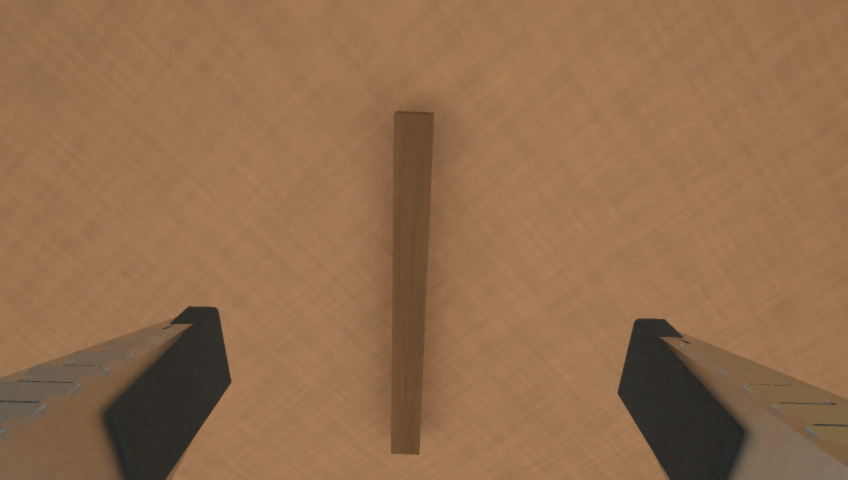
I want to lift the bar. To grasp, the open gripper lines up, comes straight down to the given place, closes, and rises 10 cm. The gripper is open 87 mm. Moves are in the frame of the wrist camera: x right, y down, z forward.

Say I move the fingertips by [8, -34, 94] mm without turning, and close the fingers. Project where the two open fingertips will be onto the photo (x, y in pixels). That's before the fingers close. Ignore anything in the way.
[346, 216] and [538, 221]

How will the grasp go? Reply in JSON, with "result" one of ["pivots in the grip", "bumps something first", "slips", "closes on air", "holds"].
{"result": "closes on air"}

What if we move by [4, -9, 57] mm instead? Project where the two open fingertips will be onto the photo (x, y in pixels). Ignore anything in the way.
[313, 279] and [555, 286]

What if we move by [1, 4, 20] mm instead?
[268, 340] and [592, 349]

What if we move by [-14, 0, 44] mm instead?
[248, 310] and [513, 318]

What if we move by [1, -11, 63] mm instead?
[311, 272] and [543, 278]

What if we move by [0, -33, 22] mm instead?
[265, 204] and [584, 212]

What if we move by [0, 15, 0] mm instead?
[226, 415] and [624, 427]
